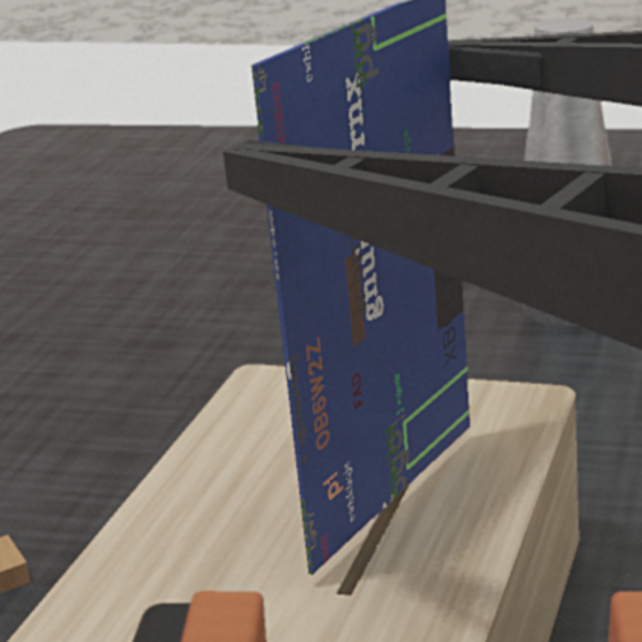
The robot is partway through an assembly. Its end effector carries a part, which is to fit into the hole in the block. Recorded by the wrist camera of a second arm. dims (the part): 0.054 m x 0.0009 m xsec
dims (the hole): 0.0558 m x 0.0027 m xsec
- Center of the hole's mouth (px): (391, 503)
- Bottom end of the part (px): (396, 495)
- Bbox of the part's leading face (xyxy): [313, 430, 467, 571]
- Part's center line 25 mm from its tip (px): (385, 370)
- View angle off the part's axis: 58°
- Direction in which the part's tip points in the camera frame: [0.06, 0.92, 0.39]
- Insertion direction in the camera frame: [0.06, 0.92, 0.39]
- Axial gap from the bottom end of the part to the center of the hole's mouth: 2.4 mm
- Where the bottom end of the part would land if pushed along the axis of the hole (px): (397, 506)
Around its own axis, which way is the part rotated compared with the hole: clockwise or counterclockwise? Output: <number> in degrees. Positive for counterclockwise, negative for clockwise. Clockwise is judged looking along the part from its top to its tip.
-15
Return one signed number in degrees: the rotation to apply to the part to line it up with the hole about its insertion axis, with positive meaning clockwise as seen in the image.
-15
